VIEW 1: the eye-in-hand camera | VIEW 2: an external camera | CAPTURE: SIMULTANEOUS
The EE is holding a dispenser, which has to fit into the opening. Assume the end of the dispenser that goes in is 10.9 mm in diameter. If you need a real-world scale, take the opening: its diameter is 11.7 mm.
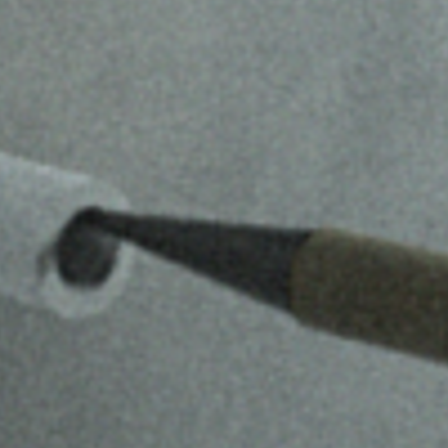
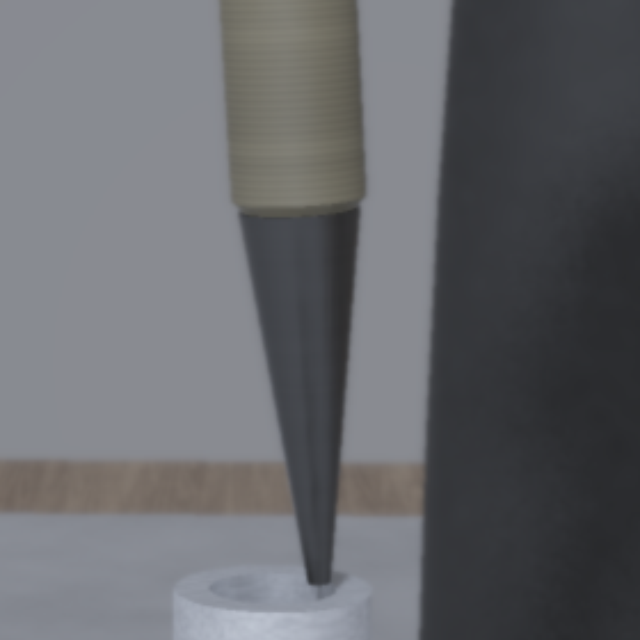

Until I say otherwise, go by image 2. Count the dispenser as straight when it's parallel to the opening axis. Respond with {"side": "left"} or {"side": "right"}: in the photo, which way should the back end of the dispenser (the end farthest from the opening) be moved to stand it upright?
{"side": "right"}
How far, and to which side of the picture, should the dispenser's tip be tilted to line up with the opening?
3.9° to the left
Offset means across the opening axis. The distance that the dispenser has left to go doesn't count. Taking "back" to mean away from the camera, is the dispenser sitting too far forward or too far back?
too far forward
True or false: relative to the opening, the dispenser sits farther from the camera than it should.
False
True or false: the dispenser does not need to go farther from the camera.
False
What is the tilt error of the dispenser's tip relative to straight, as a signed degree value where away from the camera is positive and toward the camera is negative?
+1.8°
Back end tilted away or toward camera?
toward
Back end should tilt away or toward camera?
away
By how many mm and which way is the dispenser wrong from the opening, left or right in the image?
4.2 mm right
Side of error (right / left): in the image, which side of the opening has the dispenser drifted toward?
Right
